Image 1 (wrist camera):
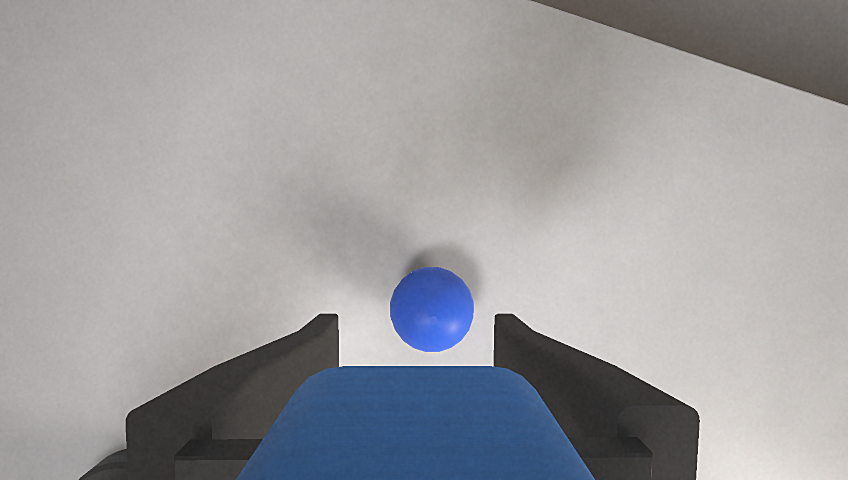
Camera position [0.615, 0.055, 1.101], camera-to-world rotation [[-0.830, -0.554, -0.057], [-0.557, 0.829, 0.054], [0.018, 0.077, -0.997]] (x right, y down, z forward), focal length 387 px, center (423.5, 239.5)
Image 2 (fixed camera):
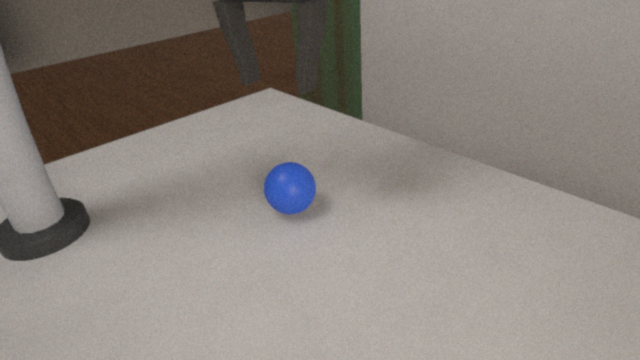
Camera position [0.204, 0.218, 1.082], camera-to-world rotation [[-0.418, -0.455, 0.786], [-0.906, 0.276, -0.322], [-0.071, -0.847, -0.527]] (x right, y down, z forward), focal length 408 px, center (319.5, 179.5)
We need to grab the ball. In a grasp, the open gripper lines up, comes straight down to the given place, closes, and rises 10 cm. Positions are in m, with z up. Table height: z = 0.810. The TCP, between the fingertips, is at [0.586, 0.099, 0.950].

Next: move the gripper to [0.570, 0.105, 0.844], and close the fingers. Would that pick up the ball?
Yes.
